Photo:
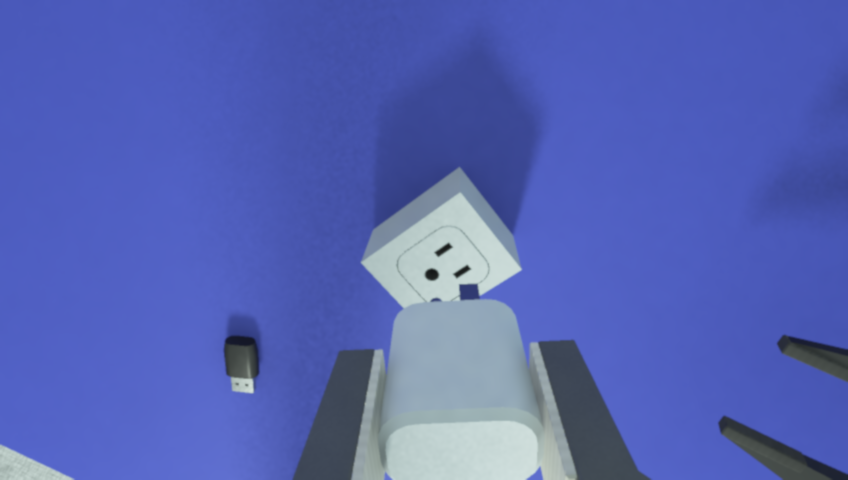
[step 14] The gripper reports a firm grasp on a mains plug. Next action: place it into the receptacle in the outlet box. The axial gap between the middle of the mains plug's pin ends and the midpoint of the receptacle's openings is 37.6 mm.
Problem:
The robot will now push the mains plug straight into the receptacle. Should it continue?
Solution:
Not yet. Turn the mains plug 34° anticlockwise, as seen from its rear end. Move the mains plug 4.3 mm to the left and 7.8 mm further from the camera. Then push it straight in.
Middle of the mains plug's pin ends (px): [453, 301]
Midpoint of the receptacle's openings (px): [443, 267]
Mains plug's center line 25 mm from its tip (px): [456, 349]
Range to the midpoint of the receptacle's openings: 19.9 cm
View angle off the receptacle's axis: 29°
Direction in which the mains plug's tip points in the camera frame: [0.00, -0.44, 0.90]
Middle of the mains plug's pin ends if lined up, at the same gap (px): [440, 320]
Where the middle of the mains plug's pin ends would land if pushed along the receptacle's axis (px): [453, 250]
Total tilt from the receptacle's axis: 2°
